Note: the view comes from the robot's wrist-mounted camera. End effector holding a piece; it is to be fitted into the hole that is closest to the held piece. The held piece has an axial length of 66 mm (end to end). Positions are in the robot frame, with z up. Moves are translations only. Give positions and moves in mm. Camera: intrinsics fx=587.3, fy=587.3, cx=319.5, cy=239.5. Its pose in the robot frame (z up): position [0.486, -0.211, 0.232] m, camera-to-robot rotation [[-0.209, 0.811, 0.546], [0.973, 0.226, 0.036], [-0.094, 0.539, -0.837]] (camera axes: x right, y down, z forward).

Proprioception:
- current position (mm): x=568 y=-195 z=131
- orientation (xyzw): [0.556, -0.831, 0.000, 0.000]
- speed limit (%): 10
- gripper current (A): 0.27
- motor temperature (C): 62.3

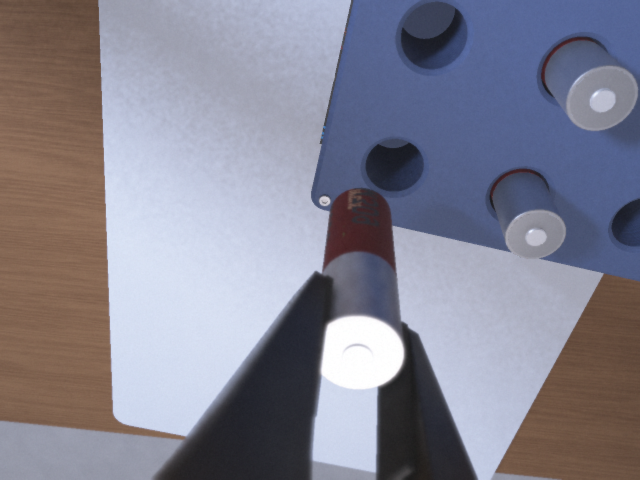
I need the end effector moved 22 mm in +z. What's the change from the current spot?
x=0 y=0 z=22
